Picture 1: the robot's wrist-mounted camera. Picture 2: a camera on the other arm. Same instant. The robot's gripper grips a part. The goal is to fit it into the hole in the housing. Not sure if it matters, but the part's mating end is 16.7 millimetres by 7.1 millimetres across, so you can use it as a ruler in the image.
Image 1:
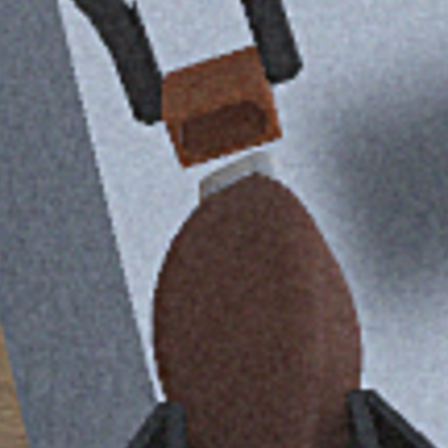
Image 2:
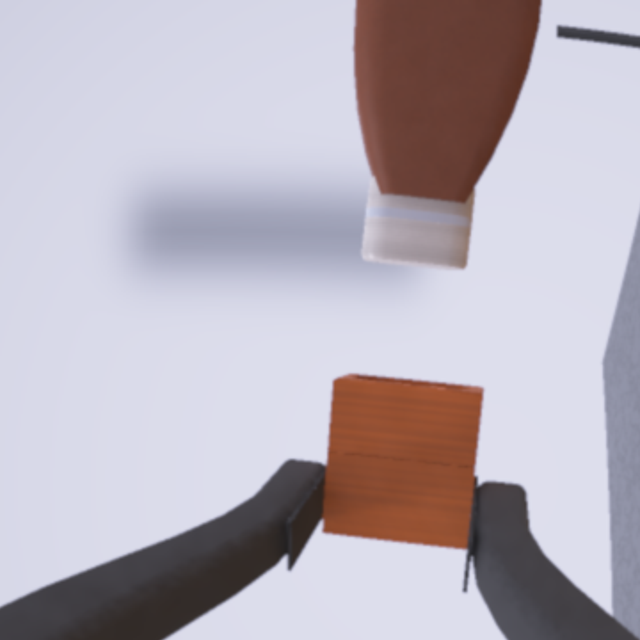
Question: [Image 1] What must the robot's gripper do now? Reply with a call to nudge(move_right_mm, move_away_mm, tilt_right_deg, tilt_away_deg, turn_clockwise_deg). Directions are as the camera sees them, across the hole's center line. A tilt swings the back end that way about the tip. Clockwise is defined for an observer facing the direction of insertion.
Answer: nudge(-2.2, -1.5, 0, -1, 10)
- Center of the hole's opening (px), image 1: (222, 128)
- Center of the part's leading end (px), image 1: (238, 176)
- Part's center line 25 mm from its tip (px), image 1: (247, 249)
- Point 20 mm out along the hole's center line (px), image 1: (227, 175)
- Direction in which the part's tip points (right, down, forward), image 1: [0.01, -0.42, 0.91]
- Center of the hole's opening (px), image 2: (412, 382)
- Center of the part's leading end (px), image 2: (414, 264)
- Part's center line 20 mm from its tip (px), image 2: (428, 142)
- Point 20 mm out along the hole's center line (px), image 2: (425, 253)
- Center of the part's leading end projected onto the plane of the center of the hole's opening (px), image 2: (402, 380)
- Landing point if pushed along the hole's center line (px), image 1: (234, 134)

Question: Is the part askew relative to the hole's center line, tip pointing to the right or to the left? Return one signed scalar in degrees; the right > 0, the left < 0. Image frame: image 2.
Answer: 0
